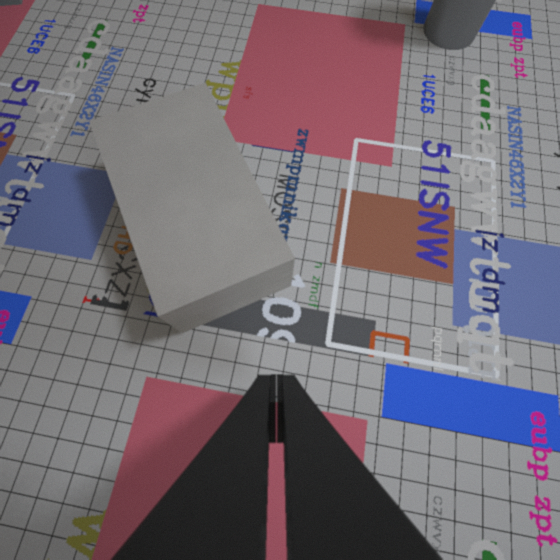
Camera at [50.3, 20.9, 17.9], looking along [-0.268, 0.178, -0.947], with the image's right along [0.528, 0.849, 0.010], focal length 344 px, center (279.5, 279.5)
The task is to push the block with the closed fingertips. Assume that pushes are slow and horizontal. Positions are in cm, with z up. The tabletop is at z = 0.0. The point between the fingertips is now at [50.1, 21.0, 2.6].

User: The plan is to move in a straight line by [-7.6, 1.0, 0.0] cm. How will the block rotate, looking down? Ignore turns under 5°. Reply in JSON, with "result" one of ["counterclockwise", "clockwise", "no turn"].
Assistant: {"result": "no turn"}

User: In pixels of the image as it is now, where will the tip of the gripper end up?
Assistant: [211, 242]

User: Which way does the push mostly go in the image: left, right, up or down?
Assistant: up

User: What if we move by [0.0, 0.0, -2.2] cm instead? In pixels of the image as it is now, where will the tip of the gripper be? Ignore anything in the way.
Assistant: [276, 392]

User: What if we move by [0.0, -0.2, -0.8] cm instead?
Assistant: [272, 394]
